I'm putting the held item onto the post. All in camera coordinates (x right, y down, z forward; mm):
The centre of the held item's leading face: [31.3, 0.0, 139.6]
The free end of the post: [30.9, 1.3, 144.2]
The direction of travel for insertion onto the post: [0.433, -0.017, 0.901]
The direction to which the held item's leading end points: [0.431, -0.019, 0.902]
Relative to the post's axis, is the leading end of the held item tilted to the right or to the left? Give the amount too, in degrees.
left, 0.1 degrees
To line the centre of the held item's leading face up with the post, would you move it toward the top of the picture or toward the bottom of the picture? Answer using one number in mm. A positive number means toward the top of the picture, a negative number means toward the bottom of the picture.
-1
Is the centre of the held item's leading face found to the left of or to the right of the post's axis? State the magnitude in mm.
right, 2 mm
